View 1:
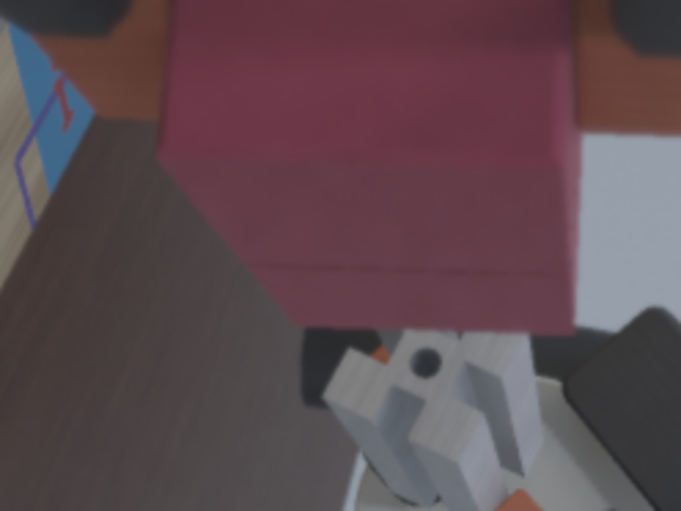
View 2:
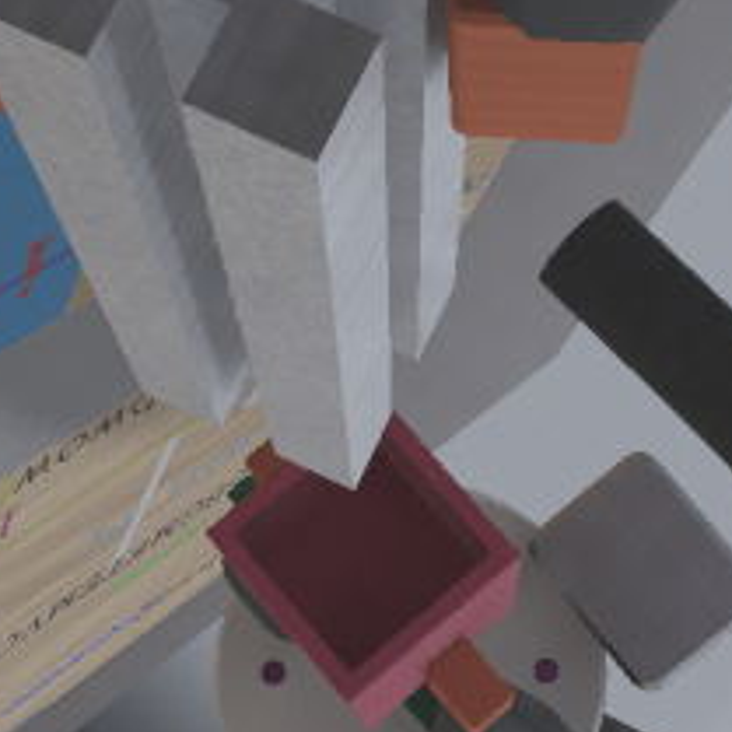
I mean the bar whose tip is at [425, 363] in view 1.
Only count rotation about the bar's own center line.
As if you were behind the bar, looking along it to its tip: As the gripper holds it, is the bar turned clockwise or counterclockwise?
Clockwise
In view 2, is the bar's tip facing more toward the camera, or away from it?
Away
